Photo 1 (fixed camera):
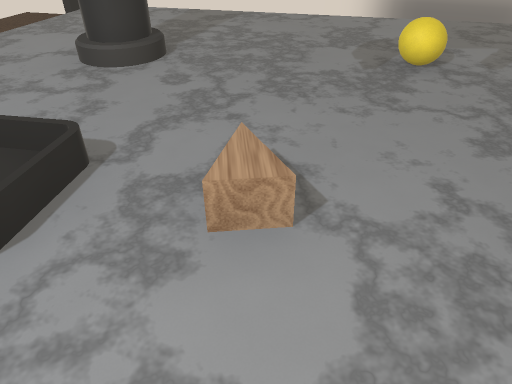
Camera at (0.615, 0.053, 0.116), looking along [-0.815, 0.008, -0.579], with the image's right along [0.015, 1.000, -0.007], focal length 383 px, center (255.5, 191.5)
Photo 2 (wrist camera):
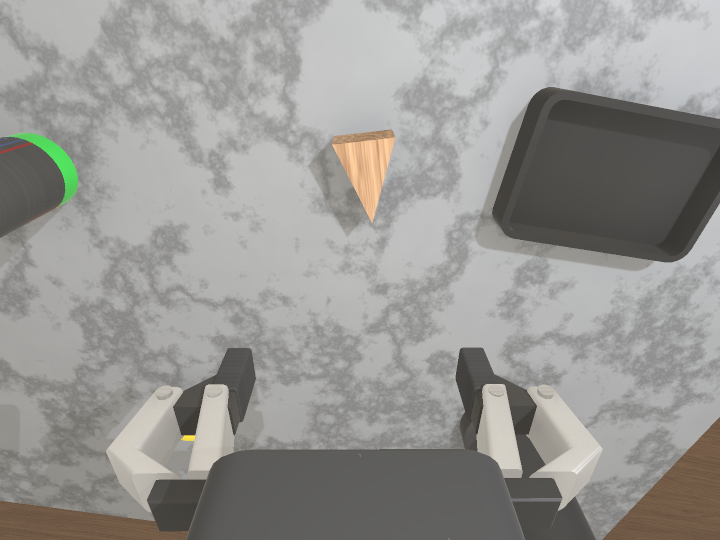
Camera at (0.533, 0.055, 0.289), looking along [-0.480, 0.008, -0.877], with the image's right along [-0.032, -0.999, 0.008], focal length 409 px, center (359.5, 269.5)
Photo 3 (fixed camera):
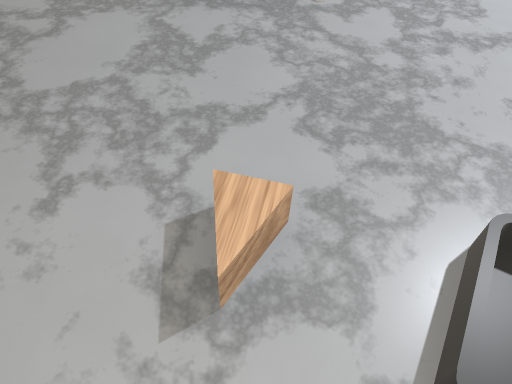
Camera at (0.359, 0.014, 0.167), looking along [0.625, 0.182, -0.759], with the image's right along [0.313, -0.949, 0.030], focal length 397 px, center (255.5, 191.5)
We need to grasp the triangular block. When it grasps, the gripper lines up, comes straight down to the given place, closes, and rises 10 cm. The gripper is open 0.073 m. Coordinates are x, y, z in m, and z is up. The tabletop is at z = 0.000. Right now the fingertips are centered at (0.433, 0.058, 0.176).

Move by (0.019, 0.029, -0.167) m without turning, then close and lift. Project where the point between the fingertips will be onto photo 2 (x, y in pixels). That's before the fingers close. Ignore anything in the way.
(313, 181)

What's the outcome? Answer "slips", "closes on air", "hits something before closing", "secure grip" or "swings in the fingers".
hits something before closing

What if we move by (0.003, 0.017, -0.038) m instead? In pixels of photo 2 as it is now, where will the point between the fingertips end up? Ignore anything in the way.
(317, 300)

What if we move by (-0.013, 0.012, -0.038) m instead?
(331, 329)
